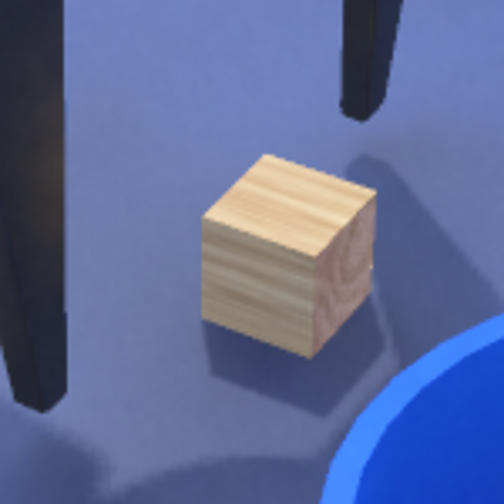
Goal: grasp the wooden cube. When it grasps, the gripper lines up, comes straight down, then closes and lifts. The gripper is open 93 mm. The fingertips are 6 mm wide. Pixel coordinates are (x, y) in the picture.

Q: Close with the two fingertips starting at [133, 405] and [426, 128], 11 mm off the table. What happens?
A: It's held firmly, and lifts cleanly.
